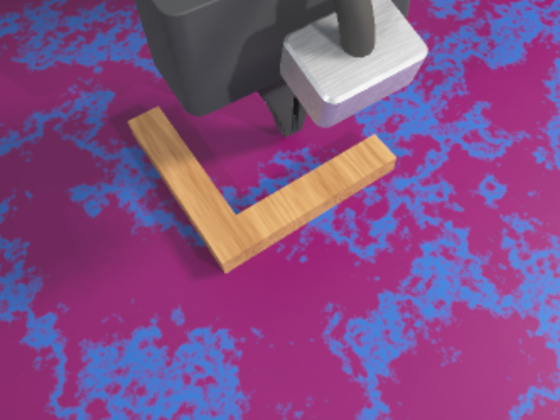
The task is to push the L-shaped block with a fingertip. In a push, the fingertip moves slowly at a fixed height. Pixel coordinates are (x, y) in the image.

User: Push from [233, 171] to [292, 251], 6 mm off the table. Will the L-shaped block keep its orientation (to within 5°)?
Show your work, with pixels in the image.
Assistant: In the image, it goes mostly down.
The center of mass is at [249, 187].
The push's line passes through the center of mass.
Pushing down, through the center of mass, slides it with almost no turn.
Answer: Yes
